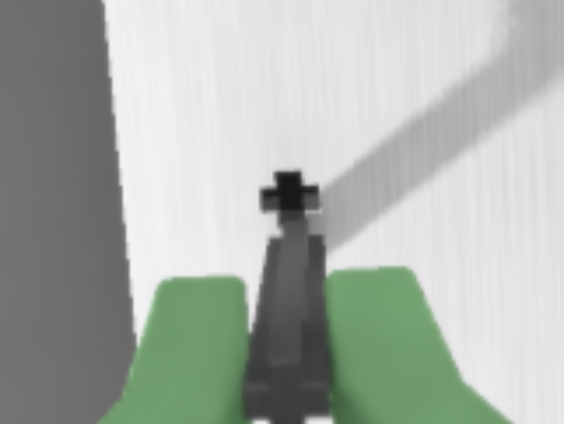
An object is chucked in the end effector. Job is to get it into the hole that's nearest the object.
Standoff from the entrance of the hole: 1.9 mm
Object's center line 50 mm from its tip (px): (290,337)
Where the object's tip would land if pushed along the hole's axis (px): (296,241)
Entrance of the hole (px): (290,199)

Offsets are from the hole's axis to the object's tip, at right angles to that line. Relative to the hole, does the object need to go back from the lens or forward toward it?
Forward toward the lens, 5.7 mm.

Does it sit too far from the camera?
Yes.

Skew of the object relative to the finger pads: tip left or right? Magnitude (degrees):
Right, 2 degrees

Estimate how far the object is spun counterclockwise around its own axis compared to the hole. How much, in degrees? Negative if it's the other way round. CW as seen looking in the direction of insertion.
-1

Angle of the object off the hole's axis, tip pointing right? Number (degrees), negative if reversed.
1
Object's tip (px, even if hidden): (297,247)

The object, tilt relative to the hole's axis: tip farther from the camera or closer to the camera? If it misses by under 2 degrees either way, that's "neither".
Farther
